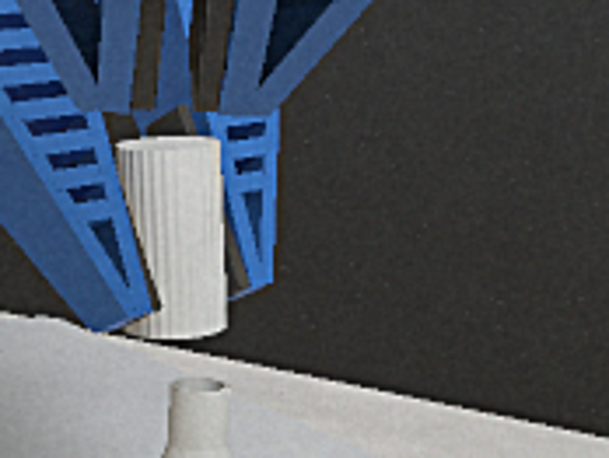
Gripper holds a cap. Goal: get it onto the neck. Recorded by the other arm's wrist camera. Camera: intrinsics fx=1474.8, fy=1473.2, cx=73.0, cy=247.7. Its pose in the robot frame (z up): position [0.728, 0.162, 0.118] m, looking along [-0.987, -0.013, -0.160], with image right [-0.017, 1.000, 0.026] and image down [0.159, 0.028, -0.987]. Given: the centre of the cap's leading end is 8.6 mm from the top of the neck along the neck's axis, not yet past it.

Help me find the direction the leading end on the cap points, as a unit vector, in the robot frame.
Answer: [-0.04, 0.08, -1.00]
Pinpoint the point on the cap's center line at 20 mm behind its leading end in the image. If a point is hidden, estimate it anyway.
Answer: (170, 208)
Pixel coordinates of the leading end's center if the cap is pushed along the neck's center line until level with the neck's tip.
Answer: (173, 376)
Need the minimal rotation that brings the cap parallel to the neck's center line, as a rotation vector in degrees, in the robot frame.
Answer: [-5, -2, 0]
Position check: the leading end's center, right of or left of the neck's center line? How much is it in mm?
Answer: left, 4.5 mm
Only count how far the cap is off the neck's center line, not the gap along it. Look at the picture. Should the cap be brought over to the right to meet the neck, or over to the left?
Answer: right
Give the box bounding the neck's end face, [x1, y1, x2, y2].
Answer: [169, 377, 230, 392]
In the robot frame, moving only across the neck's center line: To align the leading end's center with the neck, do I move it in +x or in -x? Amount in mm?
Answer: Unclear from this view: probably between 1.0 mm +x and 11.0 mm +x. I'd look again from closer, or from another side.
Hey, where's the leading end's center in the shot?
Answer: (175, 326)
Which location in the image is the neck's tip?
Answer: (200, 384)
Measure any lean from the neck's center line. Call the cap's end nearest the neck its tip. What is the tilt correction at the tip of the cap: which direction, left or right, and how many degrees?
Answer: Left, 4°
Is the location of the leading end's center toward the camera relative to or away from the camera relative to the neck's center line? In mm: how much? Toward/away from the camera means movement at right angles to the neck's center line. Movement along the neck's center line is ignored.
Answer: Hard to tell from this view: somewhere between 3.0 mm toward and 7.0 mm away. A closer look or another angle would help.
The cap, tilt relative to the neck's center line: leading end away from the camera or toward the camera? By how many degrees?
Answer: away, 3 deg
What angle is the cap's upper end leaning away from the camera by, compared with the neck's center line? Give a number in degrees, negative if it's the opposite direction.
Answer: -3
